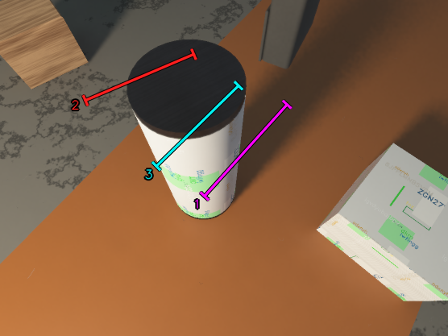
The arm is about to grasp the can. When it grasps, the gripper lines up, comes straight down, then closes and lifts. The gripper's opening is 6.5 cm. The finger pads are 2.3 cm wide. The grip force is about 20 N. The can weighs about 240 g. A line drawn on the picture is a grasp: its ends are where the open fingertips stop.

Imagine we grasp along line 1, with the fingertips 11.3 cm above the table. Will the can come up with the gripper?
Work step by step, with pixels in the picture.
Open fingertips: (204, 196) and (287, 104)
Way in: clear.
The fingers overlap it by 2.1 cm from their tips.
They meet a corner or a slope.
That's too steep for friction to hold.
Answer: No
